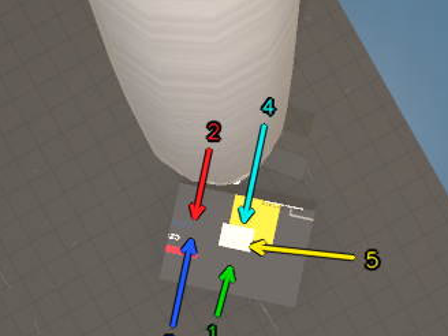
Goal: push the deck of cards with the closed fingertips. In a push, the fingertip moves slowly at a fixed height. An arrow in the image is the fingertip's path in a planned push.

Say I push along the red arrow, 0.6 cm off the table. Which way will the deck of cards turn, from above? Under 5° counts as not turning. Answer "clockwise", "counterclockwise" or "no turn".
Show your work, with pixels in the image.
The push goes from (209, 150) to (194, 217).
In the image, it goes mostly down.
The center of mass is at (237, 244).
The push's line passes left of the center of mass.
Pushing down, left of the center of mass, turns it counterclockwise.
Answer: counterclockwise
